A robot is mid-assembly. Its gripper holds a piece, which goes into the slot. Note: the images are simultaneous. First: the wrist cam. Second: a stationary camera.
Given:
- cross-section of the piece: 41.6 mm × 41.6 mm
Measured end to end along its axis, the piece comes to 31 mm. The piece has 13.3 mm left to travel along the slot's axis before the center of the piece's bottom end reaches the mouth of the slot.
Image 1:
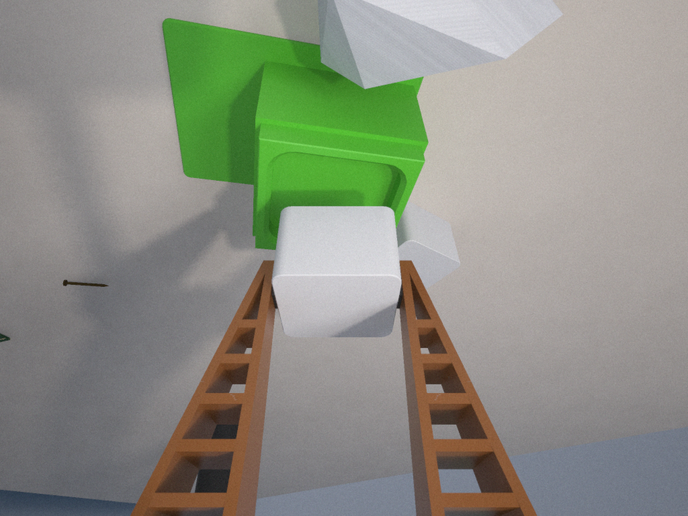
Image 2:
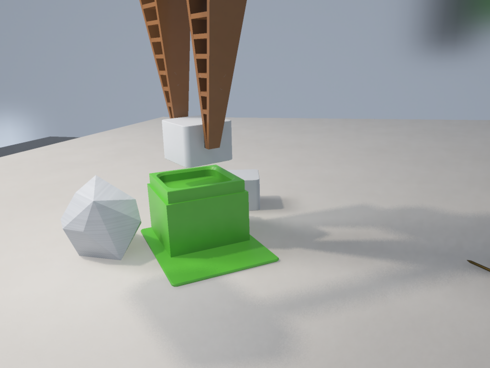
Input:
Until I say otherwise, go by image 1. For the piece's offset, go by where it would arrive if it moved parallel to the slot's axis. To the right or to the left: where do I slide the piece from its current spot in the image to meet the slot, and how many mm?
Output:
To the left, 2.5 mm
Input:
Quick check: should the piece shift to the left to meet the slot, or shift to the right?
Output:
It should shift to the left.
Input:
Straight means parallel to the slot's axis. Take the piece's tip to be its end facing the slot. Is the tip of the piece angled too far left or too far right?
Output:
Too far right
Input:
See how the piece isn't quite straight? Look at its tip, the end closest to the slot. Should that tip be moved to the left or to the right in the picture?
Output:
Left
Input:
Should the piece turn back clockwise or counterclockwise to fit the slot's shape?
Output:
clockwise
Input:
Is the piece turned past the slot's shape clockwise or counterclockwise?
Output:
counterclockwise
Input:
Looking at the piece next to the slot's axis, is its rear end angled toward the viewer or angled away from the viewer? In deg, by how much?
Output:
0°
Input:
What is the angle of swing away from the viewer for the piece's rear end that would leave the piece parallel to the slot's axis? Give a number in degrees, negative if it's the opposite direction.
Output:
0
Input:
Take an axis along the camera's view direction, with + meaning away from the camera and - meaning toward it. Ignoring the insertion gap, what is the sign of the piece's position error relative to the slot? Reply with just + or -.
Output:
+
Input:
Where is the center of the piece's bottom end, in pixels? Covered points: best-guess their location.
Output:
[338, 243]
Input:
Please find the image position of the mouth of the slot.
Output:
[331, 209]
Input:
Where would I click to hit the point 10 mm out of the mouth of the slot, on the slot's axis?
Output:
[331, 228]
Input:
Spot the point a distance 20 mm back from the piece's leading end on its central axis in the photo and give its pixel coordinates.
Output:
[337, 284]
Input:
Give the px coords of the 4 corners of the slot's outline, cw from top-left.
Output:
[273, 153], [407, 171], [374, 252], [267, 242]
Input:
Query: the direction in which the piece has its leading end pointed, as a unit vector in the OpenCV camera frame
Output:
[0.00, -0.78, 0.62]
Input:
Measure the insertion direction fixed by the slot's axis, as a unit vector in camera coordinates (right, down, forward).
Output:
[-0.03, -0.79, 0.61]
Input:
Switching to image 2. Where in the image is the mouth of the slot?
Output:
[194, 176]
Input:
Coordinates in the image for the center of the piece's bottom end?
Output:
[198, 158]
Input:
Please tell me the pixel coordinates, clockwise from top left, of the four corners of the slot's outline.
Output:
[156, 173], [212, 166], [235, 179], [172, 188]
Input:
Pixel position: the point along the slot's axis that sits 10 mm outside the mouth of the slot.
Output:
[193, 164]
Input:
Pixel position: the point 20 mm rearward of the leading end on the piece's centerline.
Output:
[196, 133]
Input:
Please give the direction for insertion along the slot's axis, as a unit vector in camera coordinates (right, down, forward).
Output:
[0.03, 0.96, 0.27]
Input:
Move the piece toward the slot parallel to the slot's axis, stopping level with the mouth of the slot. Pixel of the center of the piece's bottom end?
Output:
[199, 174]
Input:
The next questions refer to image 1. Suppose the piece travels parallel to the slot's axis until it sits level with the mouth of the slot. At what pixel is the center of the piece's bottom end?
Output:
[337, 219]
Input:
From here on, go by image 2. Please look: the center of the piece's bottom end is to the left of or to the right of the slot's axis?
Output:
Right
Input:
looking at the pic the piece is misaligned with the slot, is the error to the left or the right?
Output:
to the right
